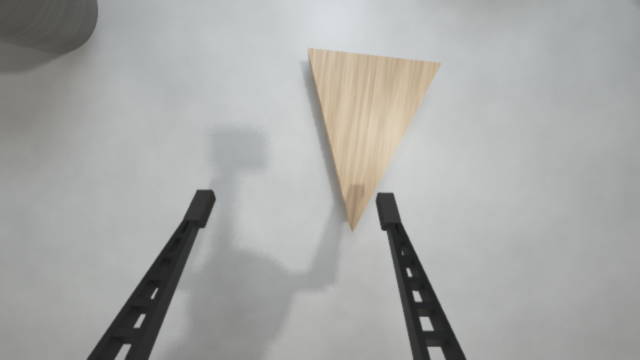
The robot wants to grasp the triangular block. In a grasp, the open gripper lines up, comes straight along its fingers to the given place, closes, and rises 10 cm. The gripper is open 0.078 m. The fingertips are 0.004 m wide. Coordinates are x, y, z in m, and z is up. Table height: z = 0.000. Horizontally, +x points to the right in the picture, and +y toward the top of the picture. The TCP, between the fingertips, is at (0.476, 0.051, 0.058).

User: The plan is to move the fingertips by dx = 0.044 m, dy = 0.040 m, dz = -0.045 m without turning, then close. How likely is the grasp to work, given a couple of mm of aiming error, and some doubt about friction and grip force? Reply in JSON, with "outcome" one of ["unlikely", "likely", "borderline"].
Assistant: {"outcome": "likely"}

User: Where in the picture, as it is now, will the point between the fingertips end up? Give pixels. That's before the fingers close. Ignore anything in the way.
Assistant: (370, 120)

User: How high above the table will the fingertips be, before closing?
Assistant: 0.013 m

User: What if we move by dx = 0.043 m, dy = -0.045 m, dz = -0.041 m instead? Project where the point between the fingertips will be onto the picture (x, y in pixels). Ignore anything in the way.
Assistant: (366, 250)

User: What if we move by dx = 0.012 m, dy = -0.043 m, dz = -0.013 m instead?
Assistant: (320, 267)

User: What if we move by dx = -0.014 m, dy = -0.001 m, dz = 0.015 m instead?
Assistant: (260, 203)

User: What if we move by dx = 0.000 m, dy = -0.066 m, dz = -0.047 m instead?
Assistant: (302, 275)

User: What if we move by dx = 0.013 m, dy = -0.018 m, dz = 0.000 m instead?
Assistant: (322, 231)

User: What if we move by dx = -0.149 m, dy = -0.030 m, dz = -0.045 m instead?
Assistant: (77, 226)

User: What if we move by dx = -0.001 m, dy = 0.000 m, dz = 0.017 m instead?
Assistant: (290, 203)

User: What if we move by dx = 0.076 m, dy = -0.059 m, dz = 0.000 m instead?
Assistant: (443, 308)
